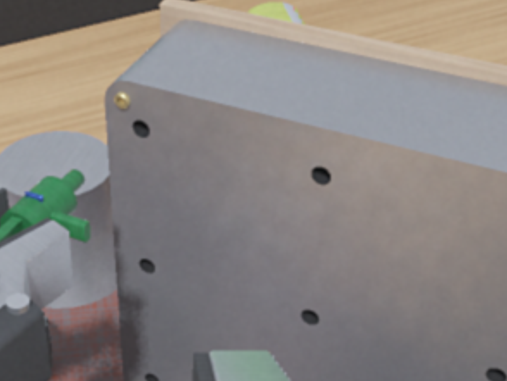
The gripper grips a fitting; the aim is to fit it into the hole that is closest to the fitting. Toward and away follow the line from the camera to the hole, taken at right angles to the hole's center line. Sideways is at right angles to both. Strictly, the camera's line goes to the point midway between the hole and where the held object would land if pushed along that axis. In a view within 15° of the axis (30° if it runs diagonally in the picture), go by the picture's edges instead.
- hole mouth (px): (141, 128)
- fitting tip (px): (77, 176)
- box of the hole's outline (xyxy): [132, 119, 150, 137]
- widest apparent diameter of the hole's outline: 21 px
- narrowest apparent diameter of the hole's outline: 15 px
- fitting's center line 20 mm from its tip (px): (29, 222)
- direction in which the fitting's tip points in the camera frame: [0.52, -0.60, 0.61]
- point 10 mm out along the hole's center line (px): (121, 149)
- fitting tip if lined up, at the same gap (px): (83, 187)
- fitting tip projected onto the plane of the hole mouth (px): (135, 119)
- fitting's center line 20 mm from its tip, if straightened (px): (30, 223)

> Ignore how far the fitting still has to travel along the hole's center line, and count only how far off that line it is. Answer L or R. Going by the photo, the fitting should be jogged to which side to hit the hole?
R

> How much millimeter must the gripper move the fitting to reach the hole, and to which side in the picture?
2.7 mm to the right

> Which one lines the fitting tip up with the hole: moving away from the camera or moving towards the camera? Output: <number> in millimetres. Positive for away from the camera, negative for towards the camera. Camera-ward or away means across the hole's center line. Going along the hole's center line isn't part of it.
0.8
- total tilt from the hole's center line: 1°
